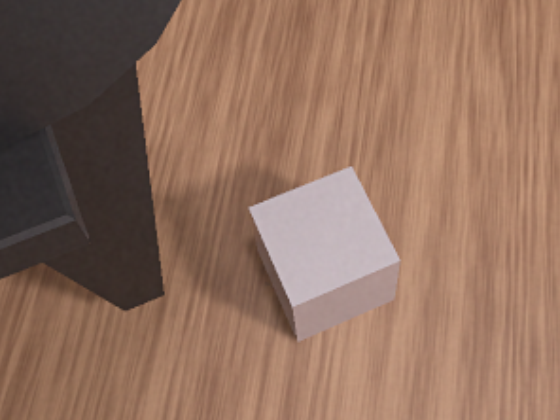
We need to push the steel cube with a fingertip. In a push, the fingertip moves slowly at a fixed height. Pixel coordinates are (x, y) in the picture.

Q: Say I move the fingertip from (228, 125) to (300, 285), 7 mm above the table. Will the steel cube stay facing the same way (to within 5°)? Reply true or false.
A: false

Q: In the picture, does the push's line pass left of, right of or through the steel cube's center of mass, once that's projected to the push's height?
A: Left of it

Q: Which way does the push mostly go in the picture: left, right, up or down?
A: down
